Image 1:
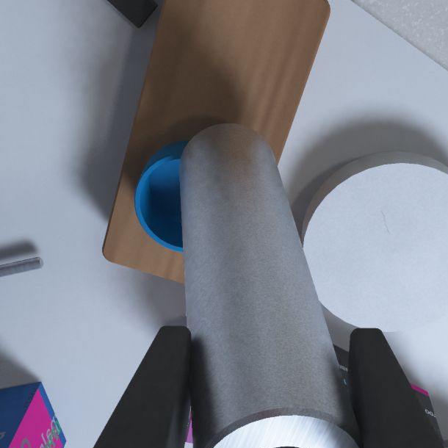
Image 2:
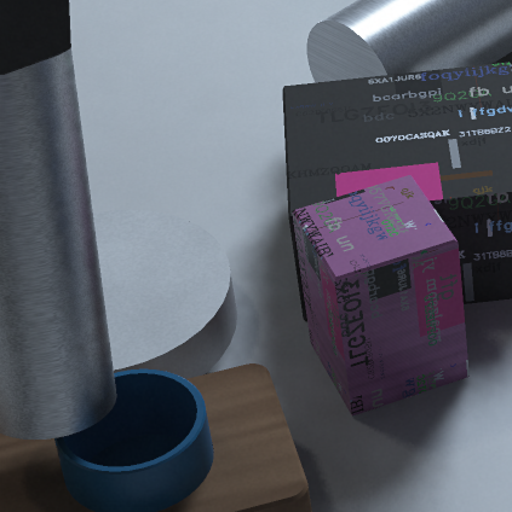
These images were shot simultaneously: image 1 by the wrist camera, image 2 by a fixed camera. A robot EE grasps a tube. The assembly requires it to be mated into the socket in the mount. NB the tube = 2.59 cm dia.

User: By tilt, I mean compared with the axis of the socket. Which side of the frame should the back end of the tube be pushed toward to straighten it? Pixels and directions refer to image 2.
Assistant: Left
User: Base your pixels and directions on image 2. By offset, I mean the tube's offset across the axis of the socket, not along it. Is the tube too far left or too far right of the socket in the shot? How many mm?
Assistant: Left, 14.2 mm
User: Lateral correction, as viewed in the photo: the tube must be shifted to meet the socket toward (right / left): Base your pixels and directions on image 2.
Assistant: Right
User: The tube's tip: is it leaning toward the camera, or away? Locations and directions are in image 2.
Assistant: toward
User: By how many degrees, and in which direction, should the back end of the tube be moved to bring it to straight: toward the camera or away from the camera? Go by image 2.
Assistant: 9°, toward the camera
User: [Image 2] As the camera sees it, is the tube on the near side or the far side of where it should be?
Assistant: the far side
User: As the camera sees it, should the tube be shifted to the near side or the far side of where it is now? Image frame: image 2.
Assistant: the near side
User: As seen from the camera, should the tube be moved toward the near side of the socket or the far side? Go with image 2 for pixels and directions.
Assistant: near
